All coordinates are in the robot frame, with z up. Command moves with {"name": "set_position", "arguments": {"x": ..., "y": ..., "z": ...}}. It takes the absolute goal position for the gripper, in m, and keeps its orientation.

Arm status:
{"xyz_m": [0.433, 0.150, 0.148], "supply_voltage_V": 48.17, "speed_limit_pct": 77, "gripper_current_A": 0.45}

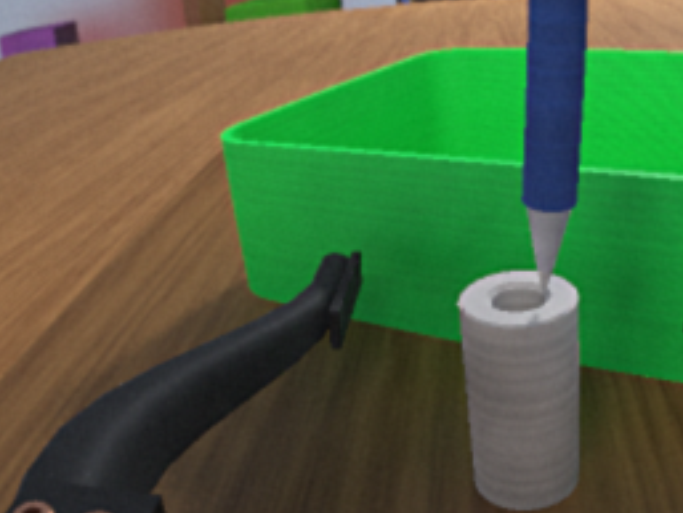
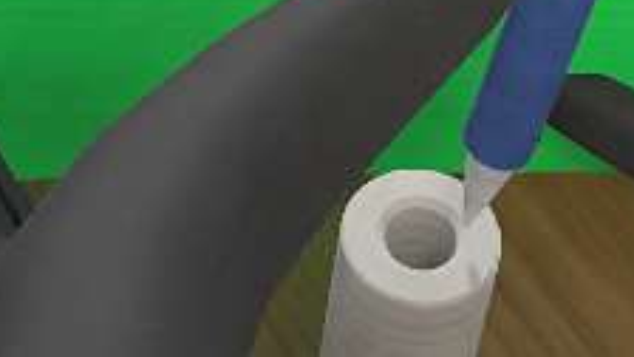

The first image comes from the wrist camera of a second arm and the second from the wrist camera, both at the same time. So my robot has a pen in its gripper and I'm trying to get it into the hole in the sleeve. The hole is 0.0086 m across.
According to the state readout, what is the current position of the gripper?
[0.433, 0.150, 0.148]
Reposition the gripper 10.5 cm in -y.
{"name": "set_position", "arguments": {"x": 0.433, "y": 0.045, "z": 0.148}}
